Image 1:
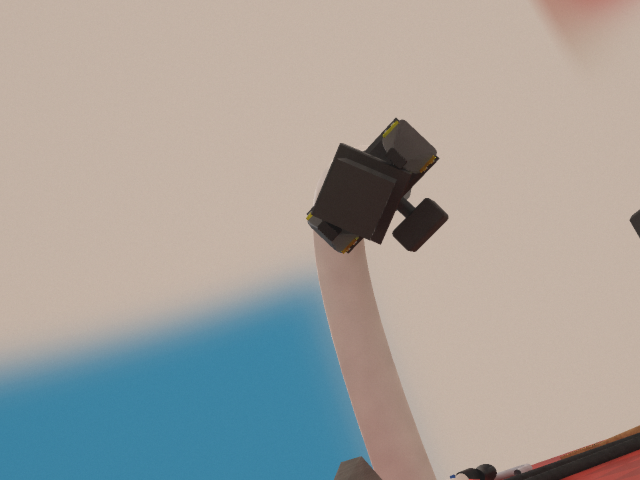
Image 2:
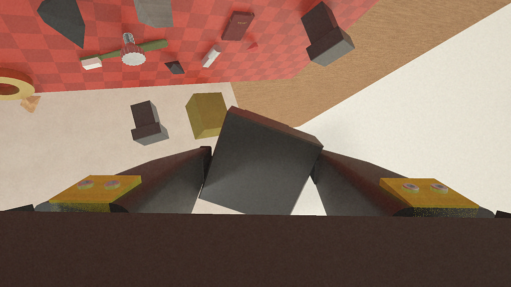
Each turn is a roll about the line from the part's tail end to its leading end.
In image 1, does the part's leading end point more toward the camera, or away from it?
Toward

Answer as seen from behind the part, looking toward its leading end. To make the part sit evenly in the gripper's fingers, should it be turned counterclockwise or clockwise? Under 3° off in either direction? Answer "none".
Counterclockwise

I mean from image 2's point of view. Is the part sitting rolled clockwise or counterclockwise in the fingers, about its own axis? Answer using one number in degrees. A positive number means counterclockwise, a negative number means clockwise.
-20.2

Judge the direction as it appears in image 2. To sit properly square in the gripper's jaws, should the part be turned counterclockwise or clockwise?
Counterclockwise

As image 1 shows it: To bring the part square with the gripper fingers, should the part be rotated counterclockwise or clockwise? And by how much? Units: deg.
20.2° clockwise
